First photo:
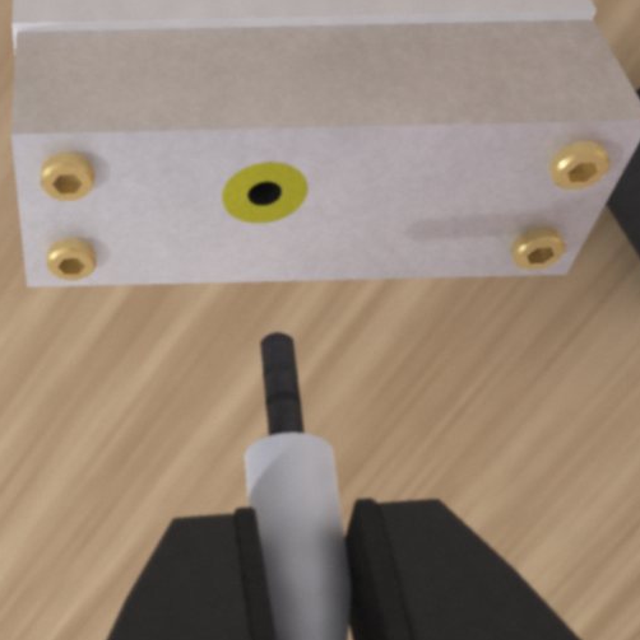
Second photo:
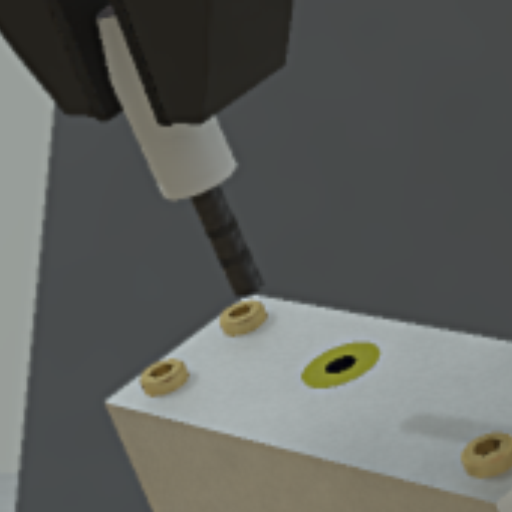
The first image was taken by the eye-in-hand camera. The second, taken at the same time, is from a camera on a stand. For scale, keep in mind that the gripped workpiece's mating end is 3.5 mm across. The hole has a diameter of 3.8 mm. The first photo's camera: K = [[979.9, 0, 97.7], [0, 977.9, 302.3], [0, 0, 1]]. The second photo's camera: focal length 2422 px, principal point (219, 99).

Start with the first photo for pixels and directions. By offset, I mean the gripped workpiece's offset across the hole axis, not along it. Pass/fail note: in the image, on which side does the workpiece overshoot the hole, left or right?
Left

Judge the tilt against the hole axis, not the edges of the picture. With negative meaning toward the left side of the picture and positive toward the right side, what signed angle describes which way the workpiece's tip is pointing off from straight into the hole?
+3°

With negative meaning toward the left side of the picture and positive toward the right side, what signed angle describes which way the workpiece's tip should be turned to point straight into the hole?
-3°

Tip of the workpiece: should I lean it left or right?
Left.

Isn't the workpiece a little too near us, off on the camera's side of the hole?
No

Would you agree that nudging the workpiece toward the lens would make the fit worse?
No
